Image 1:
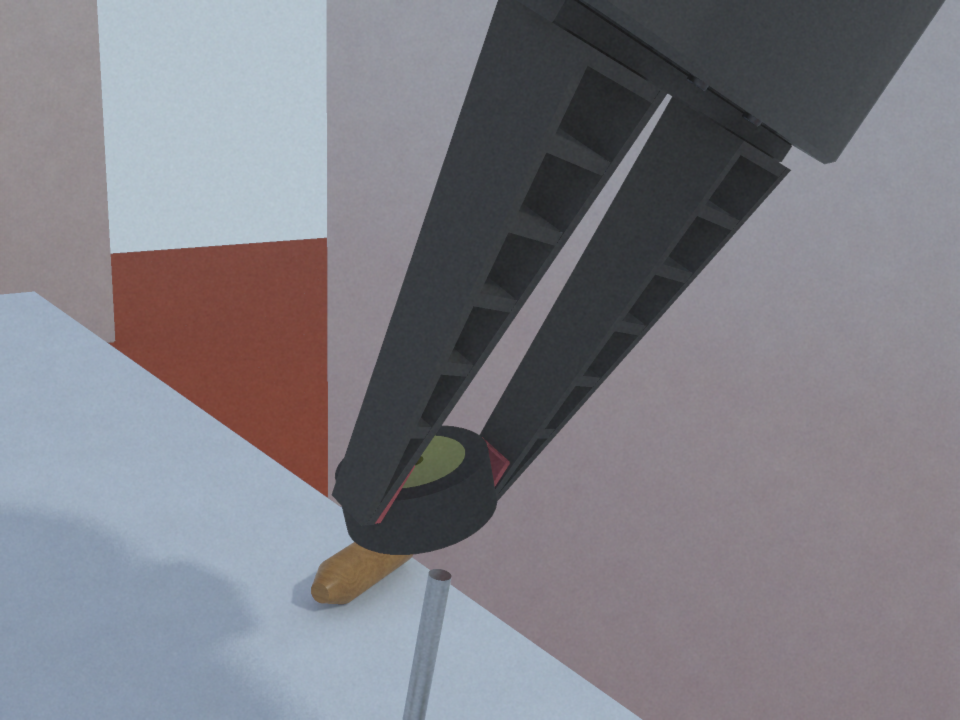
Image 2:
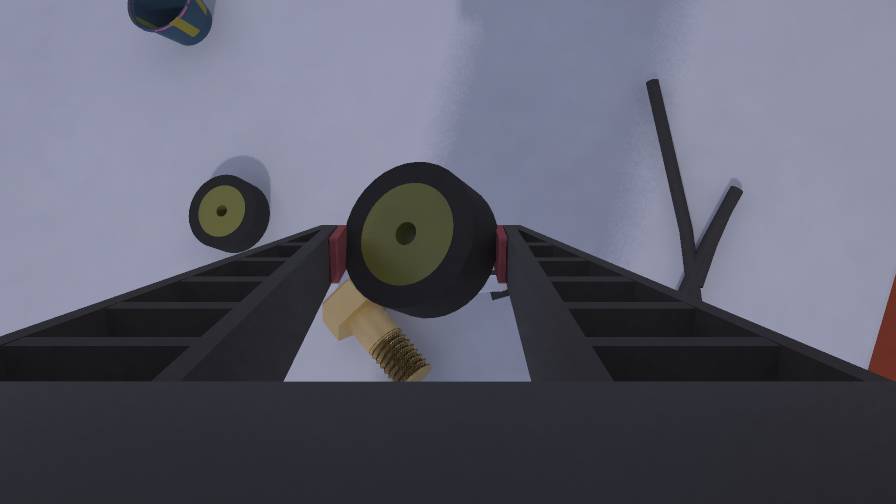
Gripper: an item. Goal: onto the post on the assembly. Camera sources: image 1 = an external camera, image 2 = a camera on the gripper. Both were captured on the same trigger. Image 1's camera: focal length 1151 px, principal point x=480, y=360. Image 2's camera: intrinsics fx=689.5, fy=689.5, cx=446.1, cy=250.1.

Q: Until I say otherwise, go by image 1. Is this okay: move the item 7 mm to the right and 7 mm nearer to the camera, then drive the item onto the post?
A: Not yet. Tilt the item's rear end 19° to the right and 5° further from the camera, pivoting on its leading end. Then make that move, and guide it straight on.
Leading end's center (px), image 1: x=422, y=514
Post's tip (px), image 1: x=440, y=574
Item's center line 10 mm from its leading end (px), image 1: x=415, y=482
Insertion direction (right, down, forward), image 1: [-0.17, 0.94, 0.31]
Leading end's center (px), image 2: x=434, y=248
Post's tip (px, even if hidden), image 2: x=439, y=284
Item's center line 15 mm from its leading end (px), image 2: x=408, y=234
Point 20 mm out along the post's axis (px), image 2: x=422, y=284
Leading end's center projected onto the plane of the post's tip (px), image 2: x=444, y=250
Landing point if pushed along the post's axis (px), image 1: x=415, y=557
